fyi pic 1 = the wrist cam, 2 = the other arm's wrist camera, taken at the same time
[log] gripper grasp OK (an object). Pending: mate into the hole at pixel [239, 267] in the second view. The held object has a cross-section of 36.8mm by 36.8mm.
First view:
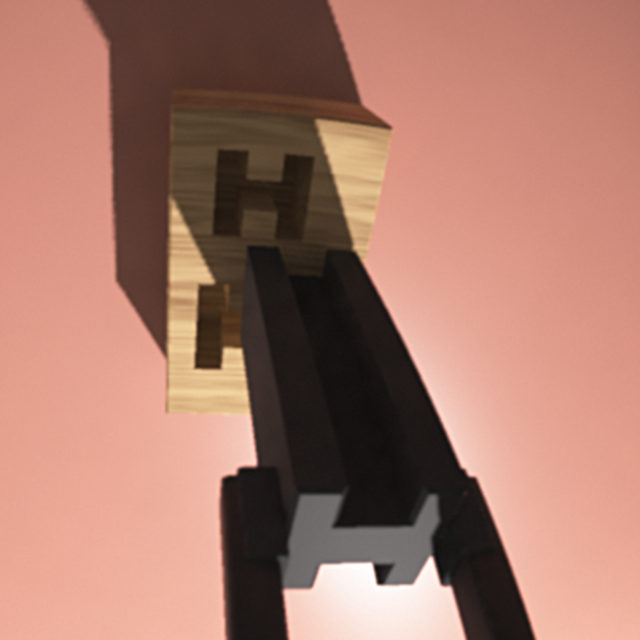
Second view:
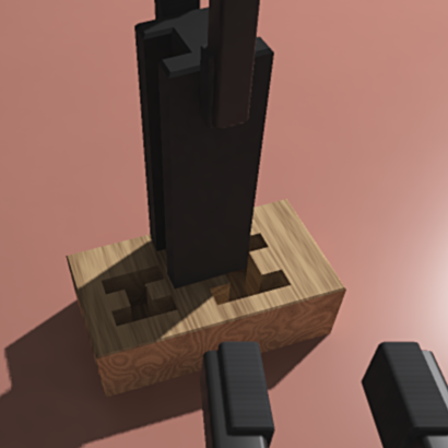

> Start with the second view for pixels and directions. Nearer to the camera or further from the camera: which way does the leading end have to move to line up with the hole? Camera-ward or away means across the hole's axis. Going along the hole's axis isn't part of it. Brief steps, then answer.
The second view: leading end at (196, 254), hole at (239, 267)
The first view: leading end at (295, 293), hole at (247, 330)
Let g be the gap along the axis, d the offset away from the second view's camera, and s the offset to the right in the second view
s ≈ -21.4 mm
In the second view it looks 4.6 mm out along the axis: 0.68 g + 0.73 d + 0.04 s = 4.6
In the first view it looks 18.8 mm across the axis (right is positive): 0.8 d - 0.6 s = 18.8
Solving: g = 0.0 mm, d = 7.5 mm
So: Nearer
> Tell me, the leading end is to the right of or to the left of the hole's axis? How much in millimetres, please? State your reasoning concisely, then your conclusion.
Leading end at (196, 254), hole at (239, 267)
Gap along the axis ≈ 0.1 mm
Pushed straight in, it lands at (196, 254)
Its miss has a component of 43.8 px to the left
Scale that way ≈ 2.04 px/mm
Offset = 43.8 / 2.04 = 21.5 mm
So: 21.5 mm left
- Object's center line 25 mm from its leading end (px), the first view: (308, 332)
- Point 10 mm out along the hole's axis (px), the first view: (249, 346)
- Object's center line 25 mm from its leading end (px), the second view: (197, 215)
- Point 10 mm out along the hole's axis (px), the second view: (241, 252)
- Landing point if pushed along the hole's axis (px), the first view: (295, 293)
